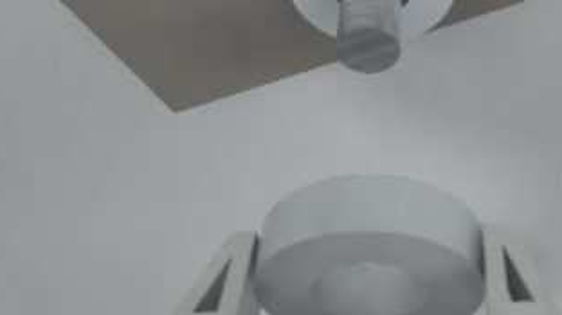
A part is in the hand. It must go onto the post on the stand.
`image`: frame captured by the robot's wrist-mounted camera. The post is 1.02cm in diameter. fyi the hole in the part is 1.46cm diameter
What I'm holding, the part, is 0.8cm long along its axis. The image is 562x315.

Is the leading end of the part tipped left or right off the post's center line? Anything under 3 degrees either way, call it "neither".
neither
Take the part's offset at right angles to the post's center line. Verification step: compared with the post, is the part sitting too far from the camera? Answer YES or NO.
YES
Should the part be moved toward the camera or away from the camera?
toward the camera
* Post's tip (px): (367, 51)
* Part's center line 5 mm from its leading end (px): (370, 272)
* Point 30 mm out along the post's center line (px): (356, 222)
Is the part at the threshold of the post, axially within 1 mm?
No
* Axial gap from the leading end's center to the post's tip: 28.3 mm
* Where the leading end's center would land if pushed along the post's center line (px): (380, 78)
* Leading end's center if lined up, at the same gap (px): (357, 210)
